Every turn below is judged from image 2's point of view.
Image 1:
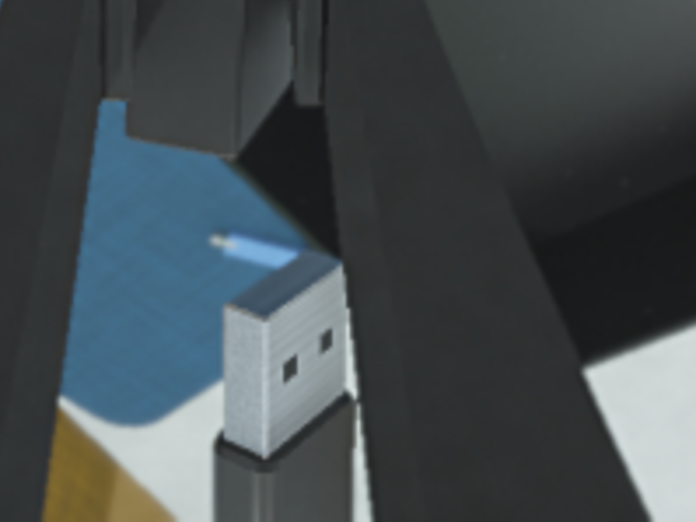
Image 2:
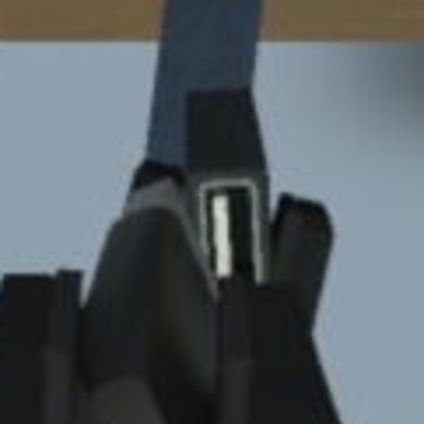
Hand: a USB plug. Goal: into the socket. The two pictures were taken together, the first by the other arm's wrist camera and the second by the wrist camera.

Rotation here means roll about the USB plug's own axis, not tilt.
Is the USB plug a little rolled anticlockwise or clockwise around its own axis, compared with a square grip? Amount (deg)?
26 degrees anticlockwise
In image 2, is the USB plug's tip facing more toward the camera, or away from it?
Away
